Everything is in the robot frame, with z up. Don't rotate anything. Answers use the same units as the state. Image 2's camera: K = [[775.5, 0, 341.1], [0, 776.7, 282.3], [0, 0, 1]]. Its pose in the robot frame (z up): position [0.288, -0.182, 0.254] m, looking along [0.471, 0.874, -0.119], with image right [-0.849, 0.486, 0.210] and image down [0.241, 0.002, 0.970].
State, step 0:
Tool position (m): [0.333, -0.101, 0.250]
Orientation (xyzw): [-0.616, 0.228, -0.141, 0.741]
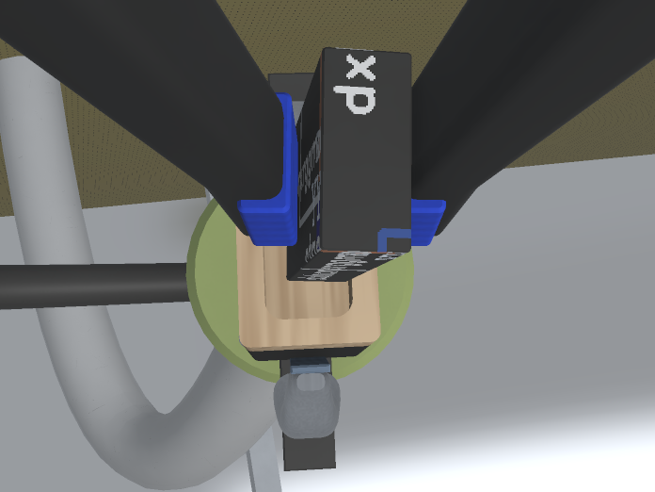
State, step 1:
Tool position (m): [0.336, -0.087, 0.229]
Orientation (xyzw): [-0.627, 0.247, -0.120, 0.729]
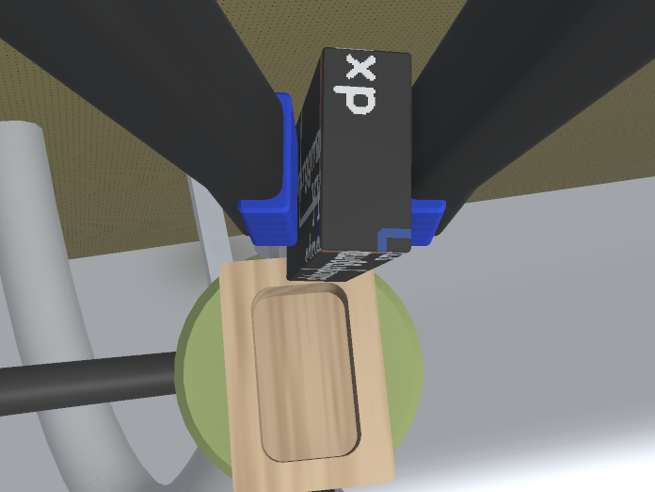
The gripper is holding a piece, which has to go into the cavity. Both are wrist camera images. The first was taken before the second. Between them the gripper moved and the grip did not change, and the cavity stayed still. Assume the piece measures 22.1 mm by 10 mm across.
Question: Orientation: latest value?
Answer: [-0.627, 0.247, -0.120, 0.729]
